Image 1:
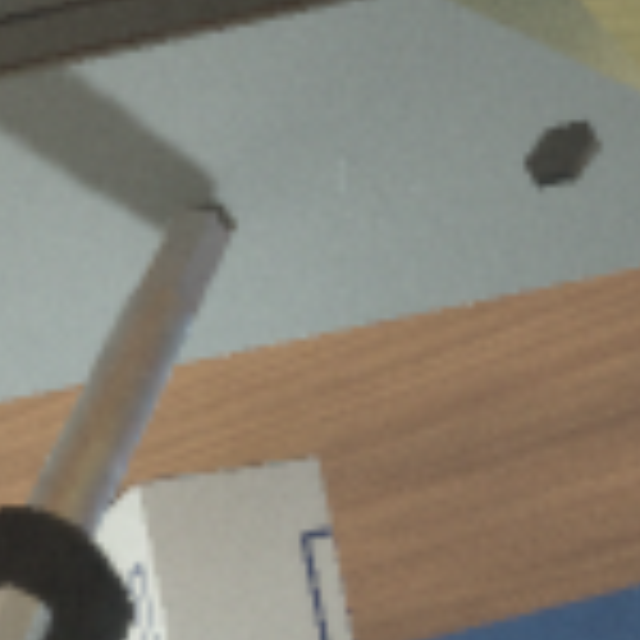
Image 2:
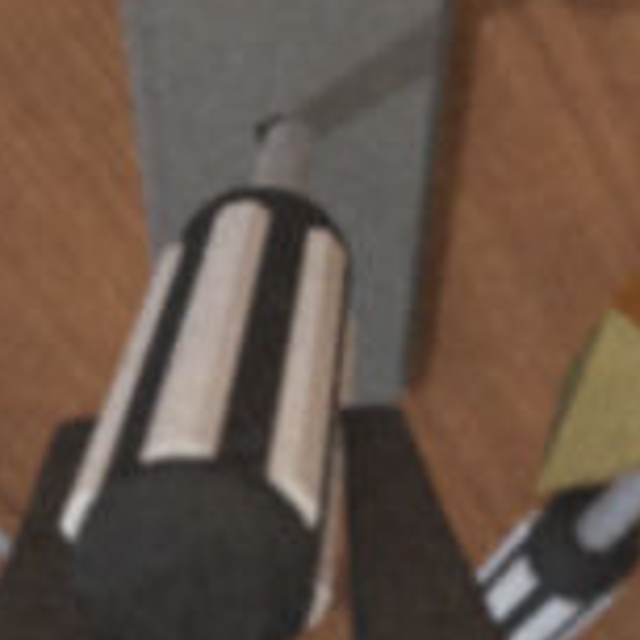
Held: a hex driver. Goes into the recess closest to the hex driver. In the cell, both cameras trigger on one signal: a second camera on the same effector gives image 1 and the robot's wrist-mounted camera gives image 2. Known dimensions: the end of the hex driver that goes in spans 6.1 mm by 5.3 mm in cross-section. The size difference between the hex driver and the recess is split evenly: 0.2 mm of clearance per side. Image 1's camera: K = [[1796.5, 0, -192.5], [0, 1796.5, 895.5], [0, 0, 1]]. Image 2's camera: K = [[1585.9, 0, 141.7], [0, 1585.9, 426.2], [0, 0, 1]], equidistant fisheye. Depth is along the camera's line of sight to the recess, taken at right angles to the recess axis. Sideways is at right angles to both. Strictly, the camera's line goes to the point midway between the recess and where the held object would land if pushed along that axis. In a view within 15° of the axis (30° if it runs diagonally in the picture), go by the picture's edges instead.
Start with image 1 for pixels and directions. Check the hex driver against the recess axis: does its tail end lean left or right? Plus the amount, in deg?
32° left

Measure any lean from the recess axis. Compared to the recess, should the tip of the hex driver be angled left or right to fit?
Left.

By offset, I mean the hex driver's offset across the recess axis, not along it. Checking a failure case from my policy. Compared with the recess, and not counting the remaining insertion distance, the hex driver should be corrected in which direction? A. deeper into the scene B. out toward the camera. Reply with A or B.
A

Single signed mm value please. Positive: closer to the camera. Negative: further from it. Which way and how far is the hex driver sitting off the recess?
1
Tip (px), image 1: (198, 230)
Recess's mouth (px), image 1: (199, 233)
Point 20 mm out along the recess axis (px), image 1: (254, 377)
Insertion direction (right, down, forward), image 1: [-0.09, -0.80, 0.59]
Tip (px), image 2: (291, 140)
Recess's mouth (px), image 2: (279, 133)
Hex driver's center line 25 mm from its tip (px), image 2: (274, 215)
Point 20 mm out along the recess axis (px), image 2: (287, 268)
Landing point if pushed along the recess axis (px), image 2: (290, 130)
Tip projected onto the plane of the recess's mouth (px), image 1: (194, 220)
